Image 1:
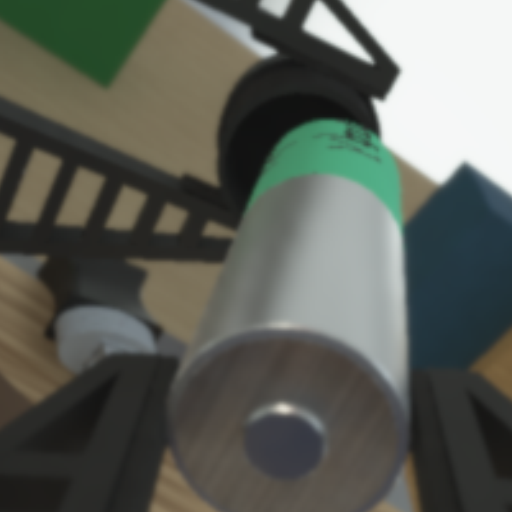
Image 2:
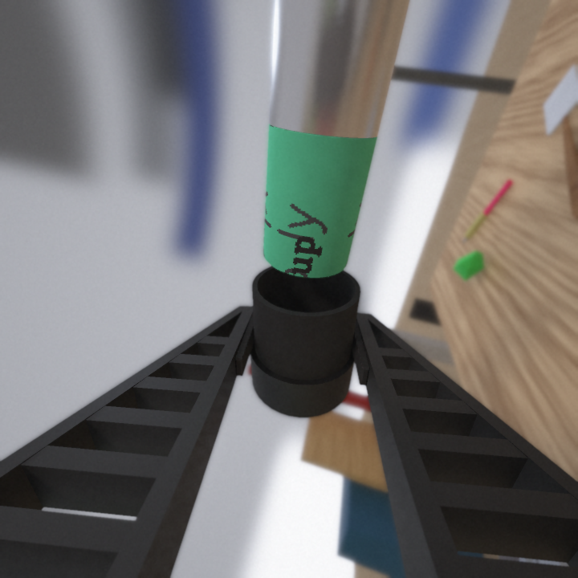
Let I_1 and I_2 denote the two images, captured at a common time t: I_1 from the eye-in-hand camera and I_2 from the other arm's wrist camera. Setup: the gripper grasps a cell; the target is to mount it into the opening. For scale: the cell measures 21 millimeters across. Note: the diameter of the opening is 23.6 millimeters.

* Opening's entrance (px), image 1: (299, 168)
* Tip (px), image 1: (330, 187)
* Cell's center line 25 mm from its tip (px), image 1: (319, 246)
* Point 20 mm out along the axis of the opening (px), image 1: (300, 203)
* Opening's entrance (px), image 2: (306, 284)
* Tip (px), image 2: (305, 256)
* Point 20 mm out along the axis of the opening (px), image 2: (310, 200)
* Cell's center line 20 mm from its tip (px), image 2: (317, 171)
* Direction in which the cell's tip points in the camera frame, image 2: [-0.09, 0.82, 0.57]
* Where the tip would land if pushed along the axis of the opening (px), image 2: (304, 274)
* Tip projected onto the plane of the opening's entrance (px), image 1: (329, 178)

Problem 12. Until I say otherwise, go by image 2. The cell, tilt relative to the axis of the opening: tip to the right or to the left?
Left

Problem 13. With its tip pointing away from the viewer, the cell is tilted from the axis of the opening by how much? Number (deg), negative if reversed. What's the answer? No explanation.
+3.4

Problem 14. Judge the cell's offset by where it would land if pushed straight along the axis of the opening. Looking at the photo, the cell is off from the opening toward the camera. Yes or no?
No

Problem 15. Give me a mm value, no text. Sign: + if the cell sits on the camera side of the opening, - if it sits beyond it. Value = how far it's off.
-4.9

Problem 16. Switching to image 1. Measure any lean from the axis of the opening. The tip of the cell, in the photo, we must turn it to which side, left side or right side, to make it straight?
left

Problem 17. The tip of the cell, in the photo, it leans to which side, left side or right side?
right
